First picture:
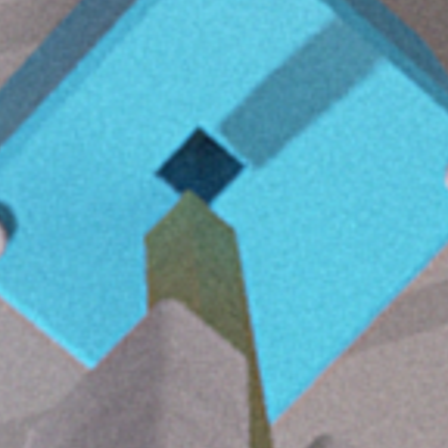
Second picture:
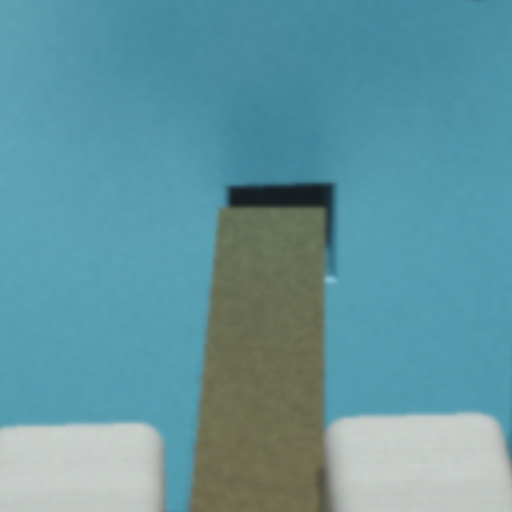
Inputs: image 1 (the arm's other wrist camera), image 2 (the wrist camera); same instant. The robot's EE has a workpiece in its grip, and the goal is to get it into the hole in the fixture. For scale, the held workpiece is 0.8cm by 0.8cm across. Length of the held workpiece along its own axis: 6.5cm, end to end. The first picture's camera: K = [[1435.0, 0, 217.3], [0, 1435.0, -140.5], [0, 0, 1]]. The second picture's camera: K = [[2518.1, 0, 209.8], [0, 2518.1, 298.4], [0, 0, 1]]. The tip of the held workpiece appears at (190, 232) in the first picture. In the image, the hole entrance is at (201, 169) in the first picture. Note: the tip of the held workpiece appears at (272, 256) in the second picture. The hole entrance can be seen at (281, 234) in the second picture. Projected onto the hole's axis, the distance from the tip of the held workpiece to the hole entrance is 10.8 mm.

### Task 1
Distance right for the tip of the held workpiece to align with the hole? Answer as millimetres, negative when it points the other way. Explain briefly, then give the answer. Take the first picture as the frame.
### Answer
Tip at (190, 232), hole at (201, 169)
Gap along the axis ≈ 10.8 mm
Pushed straight in, it lands at (187, 196)
Its miss has a component of 16.8 px left
Scale that way ≈ 7.83 px/mm
Offset = 16.8 / 7.83 = 2.1 mm
Answer: +2.1
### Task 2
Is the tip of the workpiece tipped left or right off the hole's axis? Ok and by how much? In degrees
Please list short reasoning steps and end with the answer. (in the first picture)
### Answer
Tip at (190, 232)
10 mm back along its center line: (194, 275)
If it were straight, that would be at (193, 269)
The difference has a component of 1.1 px right
At about 8.8 px/mm, that's 1.1 / 8.8 = 0.1 mm
Its back end leans asin(0.1 / 10) = 1° that way, so its tip points left
Answer: 1 degree left
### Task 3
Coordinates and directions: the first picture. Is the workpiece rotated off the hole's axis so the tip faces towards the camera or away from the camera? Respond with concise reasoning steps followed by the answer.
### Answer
If it were straight, the workpiece would be seen about 24° from end-on
It's seen about 28° from end-on
Its back end leans 28 - 24 = 4° away from the camera, so its tip points towards the camera
Answer: Towards
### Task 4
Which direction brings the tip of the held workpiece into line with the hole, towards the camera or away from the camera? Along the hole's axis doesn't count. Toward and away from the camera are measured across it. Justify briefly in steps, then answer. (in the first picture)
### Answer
The first picture: tip at (190, 232), hole at (201, 169)
The second picture: tip at (272, 256), hole at (281, 234)
Let g be the gap along the axis, d the offset away from the first picture's camera, and s the offset to the right in the first picture
s ≈ -2.1 mm
In the first picture it looks 7.2 mm out along the axis: 0.37 g + 0.93 d + 0.01 s = 7.2
In the second picture it looks 1.6 mm out along the axis: 0.47 g - 0.64 d + 0.61 s = 1.6
Solving: g = 10.8 mm, d = 3.5 mm
Answer: Towards
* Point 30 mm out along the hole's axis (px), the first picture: (213, 276)
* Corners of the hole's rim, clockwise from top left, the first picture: (199, 125), (247, 167), (203, 213), (155, 172)
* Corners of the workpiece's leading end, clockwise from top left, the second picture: (218, 208), (325, 208), (325, 303), (220, 303)
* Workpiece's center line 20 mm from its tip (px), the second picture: (266, 386)
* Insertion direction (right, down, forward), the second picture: [-0.02, -0.49, 0.87]
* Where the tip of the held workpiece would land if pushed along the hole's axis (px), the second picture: (267, 191)
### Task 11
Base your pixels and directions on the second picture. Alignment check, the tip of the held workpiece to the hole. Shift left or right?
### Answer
Right
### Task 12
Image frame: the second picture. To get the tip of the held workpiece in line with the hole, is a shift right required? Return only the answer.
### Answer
Yes
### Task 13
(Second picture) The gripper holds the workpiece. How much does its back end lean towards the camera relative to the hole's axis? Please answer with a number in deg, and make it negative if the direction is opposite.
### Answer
+2
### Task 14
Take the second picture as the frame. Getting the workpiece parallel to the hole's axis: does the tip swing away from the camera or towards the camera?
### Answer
Towards
